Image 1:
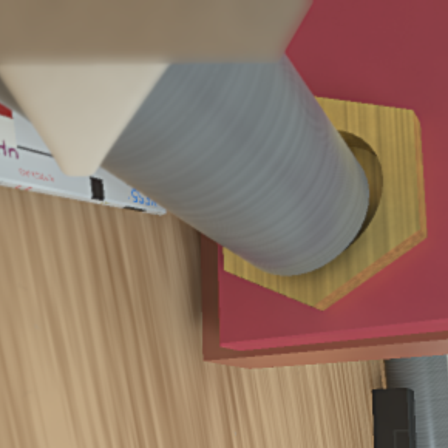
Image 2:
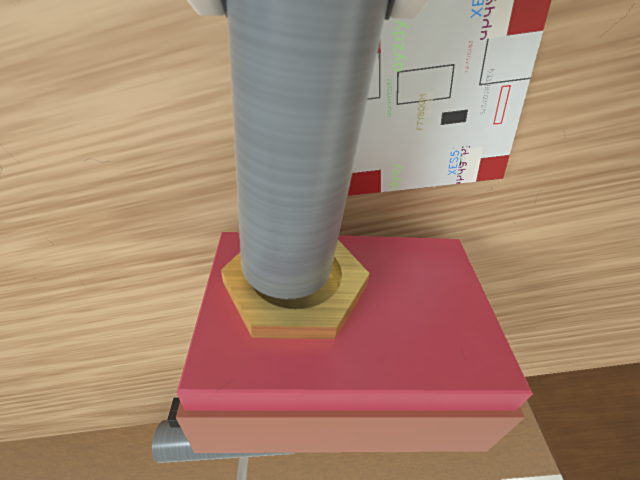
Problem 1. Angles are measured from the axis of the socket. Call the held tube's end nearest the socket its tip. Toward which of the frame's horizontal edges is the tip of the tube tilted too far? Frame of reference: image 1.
Toward the bottom edge

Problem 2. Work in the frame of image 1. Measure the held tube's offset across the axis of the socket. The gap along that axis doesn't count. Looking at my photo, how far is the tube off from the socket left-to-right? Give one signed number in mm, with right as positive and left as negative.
-2 mm

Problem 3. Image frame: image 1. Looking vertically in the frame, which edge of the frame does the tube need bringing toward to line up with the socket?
The top edge

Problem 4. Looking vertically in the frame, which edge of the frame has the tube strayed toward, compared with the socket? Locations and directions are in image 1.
The bottom edge

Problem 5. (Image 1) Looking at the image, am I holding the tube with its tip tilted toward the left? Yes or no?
Yes

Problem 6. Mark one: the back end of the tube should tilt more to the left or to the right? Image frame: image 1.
left
